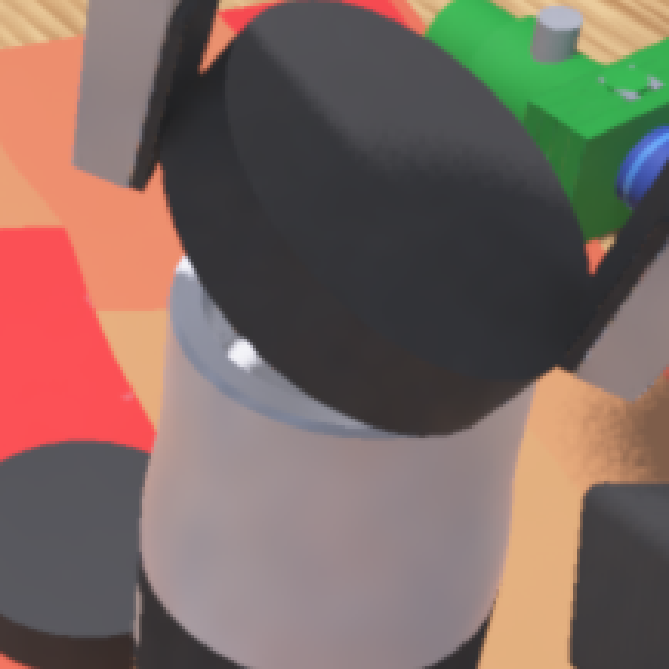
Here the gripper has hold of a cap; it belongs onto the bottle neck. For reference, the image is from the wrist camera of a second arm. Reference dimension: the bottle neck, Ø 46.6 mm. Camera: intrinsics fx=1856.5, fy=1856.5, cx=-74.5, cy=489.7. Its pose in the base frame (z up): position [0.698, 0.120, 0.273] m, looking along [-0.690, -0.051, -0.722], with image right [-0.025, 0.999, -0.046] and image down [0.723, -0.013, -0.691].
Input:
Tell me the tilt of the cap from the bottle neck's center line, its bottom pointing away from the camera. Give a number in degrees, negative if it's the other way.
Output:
4
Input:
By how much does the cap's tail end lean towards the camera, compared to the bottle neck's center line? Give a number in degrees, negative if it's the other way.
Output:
4
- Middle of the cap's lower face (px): (343, 244)
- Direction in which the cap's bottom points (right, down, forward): [-0.47, 0.46, 0.75]
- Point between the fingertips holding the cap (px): (367, 232)
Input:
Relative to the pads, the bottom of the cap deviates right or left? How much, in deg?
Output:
Left, 21 deg
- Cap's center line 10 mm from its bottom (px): (401, 193)
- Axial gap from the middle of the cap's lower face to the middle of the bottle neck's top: 17.7 mm
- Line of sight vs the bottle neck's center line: 50 deg
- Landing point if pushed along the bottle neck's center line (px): (326, 359)
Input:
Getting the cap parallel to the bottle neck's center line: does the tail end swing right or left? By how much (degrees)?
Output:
Left, 33 deg
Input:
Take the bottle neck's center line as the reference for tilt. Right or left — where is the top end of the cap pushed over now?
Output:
It is pushed over to the right.
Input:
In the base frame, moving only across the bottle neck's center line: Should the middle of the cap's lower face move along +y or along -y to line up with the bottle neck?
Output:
+y
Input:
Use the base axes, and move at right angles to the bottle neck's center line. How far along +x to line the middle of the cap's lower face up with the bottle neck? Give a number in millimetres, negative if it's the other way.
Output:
-10.4
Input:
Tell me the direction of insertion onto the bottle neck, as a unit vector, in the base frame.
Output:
[0.00, 0.00, -1.00]
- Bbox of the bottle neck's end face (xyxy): [177, 193, 541, 427]
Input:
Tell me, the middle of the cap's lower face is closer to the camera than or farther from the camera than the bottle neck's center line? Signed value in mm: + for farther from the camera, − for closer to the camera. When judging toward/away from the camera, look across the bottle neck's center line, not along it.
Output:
-11.3
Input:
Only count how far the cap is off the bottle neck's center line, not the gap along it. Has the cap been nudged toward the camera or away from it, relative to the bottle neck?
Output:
Toward it
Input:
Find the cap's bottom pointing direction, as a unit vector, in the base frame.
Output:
[-0.17, -0.51, -0.84]
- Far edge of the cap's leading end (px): (371, 110)
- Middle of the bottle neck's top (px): (356, 302)
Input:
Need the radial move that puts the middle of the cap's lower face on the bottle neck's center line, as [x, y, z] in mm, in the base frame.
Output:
[-10.4, 4.9, 0.0]
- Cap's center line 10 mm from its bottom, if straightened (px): (354, 173)
